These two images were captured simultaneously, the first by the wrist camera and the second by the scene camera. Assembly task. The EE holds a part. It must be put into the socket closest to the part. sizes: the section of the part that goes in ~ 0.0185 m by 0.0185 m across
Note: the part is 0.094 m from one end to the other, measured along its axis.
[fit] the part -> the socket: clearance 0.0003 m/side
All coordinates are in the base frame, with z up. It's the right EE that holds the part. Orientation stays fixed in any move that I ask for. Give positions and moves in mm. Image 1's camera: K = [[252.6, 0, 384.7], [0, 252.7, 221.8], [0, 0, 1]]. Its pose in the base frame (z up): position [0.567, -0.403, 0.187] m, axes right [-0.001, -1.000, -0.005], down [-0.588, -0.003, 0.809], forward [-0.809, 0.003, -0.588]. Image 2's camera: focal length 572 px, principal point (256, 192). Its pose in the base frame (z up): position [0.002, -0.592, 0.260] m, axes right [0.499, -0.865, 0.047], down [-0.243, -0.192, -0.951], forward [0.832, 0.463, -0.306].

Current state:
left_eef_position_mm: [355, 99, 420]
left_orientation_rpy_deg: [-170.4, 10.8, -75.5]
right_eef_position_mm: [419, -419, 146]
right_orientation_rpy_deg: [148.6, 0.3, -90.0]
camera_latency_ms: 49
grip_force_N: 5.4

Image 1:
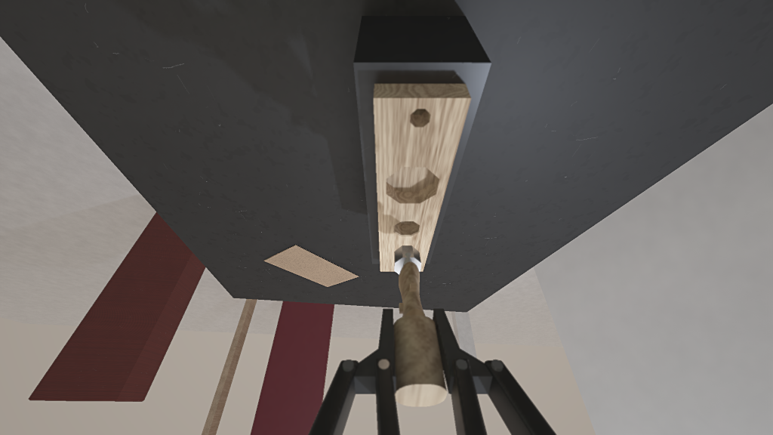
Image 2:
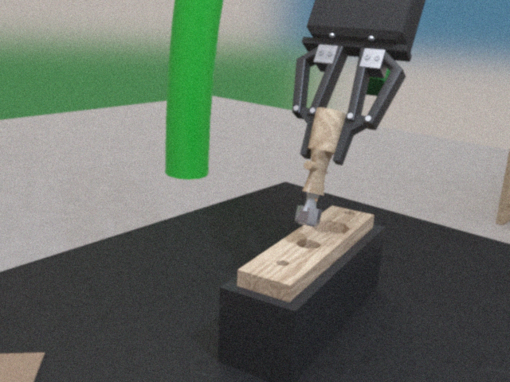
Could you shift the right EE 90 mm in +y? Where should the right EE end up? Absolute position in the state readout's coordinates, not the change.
[419, -329, 146]
